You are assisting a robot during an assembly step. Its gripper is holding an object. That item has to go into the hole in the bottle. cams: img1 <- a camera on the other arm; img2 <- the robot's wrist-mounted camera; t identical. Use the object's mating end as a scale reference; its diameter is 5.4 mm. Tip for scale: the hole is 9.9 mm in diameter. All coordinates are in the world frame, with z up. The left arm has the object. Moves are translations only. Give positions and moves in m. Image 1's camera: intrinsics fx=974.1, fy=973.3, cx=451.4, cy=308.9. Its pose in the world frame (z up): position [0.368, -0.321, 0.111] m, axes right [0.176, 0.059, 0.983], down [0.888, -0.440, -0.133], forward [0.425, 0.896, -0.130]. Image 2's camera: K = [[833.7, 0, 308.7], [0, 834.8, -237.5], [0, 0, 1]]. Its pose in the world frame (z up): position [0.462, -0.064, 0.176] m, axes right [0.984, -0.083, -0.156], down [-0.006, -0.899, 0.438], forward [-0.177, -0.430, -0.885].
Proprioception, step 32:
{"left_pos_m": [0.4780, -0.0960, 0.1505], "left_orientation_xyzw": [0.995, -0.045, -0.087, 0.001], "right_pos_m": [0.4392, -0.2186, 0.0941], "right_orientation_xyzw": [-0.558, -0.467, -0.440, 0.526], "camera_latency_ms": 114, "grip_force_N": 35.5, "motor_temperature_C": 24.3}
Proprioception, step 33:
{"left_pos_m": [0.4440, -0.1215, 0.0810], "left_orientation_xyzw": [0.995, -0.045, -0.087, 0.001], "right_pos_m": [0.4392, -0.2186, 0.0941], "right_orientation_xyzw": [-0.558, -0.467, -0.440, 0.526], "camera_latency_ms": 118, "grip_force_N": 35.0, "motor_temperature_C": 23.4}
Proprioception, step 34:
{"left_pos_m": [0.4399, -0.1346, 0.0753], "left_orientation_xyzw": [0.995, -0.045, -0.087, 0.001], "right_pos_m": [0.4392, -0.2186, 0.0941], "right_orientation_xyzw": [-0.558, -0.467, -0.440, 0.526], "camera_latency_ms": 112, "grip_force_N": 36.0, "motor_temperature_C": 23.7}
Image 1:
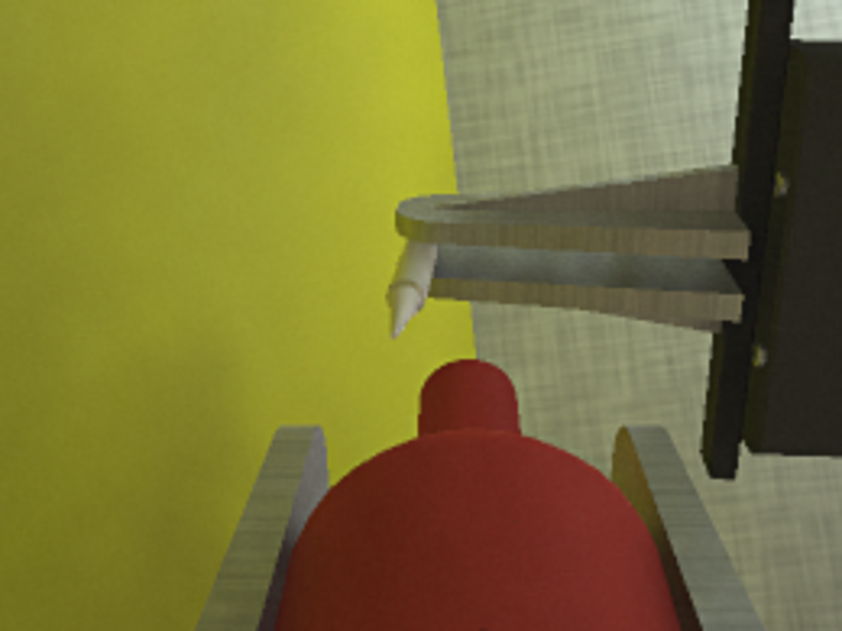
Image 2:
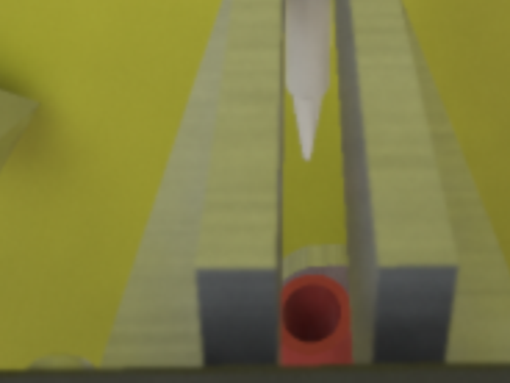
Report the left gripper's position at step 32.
[0.4780, -0.0960, 0.1505]
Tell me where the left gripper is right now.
[0.4399, -0.1346, 0.0753]
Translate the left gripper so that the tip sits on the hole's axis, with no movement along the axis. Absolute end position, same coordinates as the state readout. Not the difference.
[0.4409, -0.1339, 0.0868]
